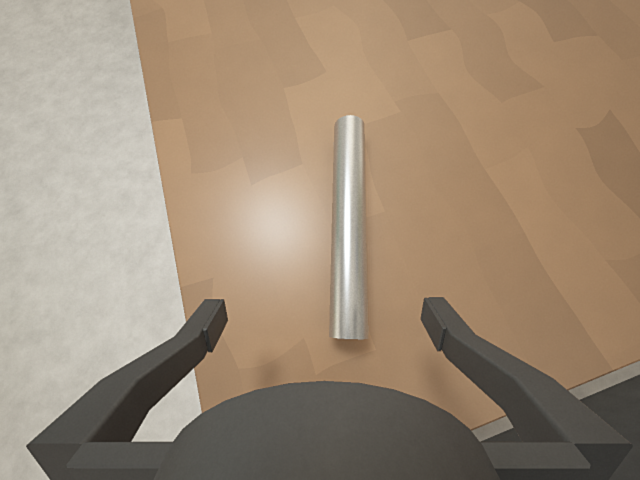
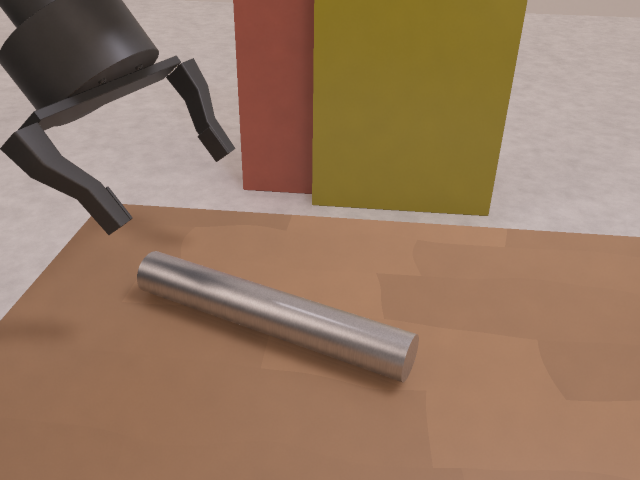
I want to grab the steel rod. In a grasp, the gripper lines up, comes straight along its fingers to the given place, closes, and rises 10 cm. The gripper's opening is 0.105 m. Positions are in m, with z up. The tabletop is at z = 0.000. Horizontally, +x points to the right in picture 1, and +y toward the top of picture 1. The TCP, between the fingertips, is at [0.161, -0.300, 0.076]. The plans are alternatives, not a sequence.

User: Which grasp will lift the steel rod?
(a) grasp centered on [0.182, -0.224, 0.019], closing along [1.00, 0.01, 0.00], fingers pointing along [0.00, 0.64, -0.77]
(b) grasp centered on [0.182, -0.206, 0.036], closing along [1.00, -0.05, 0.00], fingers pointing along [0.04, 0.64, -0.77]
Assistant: (a)

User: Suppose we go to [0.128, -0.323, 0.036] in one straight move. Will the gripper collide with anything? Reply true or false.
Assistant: false

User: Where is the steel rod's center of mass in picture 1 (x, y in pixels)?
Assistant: [348, 218]
